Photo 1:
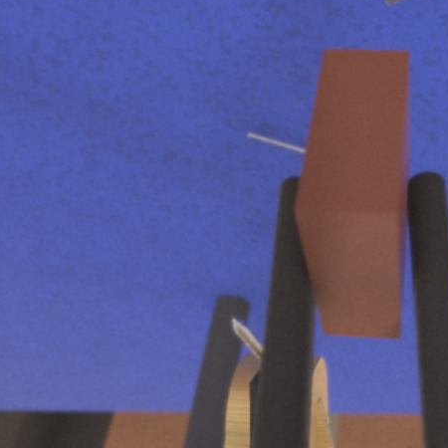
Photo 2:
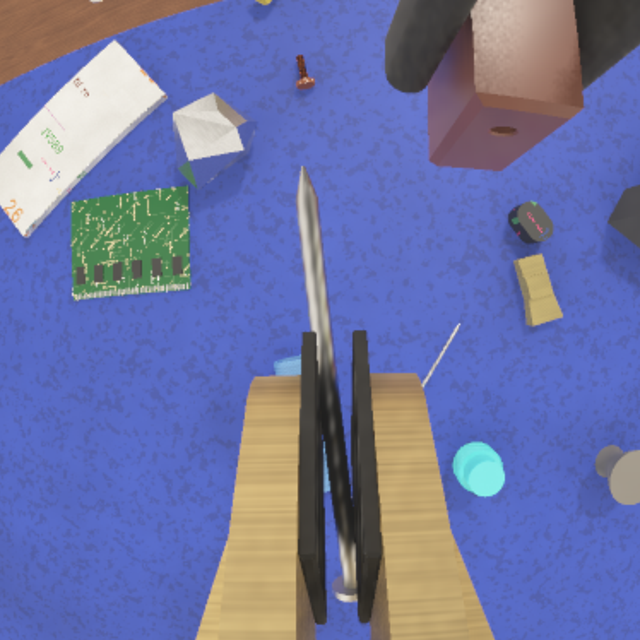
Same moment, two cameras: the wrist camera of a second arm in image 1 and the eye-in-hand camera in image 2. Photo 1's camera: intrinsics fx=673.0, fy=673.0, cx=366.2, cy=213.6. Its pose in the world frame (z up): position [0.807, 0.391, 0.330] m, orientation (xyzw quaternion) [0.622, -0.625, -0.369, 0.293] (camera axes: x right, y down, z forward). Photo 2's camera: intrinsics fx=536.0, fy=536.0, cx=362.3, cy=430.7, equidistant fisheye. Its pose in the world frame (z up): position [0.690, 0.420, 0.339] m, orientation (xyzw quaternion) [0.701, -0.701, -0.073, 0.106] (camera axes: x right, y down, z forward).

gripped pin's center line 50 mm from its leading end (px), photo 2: (353,589)
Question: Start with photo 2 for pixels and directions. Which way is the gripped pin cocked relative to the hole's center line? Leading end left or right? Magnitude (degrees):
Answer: left, 6°
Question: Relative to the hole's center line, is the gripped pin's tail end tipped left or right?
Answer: right
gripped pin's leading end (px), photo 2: (303,166)
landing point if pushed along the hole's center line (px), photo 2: (304,112)
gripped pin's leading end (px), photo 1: (233,318)
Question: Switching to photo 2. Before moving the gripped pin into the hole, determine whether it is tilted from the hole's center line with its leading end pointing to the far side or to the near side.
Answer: near side
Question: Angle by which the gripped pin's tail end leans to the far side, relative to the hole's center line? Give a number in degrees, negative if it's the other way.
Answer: 5
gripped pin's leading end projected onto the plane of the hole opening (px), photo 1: (225,301)
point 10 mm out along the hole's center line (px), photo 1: (367,320)
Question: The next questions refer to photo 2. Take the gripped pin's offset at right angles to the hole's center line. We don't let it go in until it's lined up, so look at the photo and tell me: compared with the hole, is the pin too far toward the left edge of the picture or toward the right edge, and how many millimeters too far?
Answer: Toward the left edge, 21.8 mm
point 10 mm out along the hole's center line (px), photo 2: (505,213)
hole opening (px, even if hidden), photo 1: (364,292)
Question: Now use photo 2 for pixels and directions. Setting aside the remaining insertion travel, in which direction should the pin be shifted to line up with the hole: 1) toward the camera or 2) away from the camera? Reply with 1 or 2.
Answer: 2
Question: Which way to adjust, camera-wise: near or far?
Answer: Far.
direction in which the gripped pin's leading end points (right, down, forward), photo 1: [-0.16, -0.53, -0.83]
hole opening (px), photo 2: (503,131)
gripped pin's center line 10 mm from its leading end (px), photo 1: (251,340)
